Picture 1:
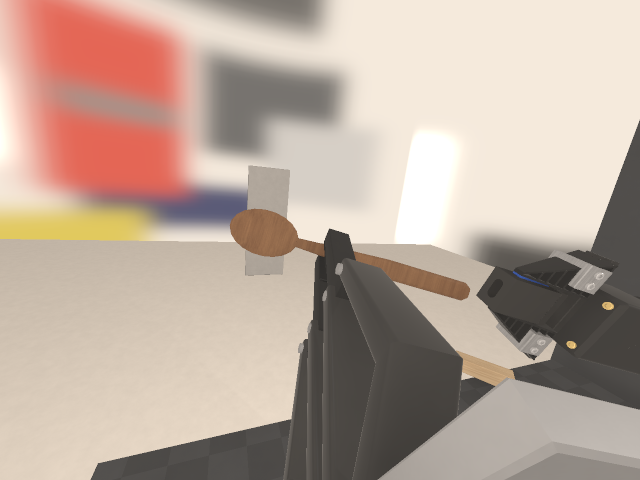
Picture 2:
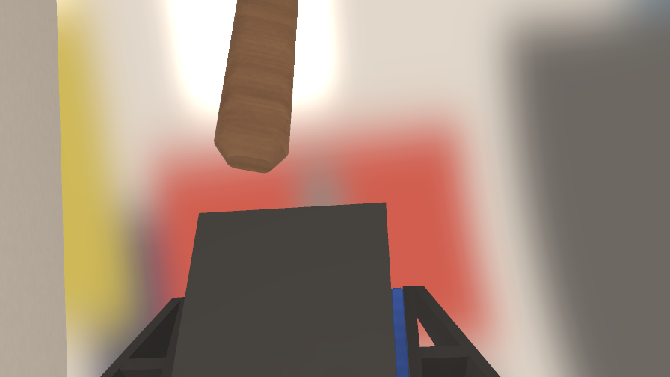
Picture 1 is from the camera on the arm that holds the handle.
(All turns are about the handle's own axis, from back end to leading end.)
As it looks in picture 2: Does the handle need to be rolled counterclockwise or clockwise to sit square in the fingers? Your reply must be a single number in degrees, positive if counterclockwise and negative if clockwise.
29
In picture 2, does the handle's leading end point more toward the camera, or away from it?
toward
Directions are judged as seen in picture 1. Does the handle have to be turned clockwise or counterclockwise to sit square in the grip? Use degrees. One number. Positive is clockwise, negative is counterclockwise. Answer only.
29
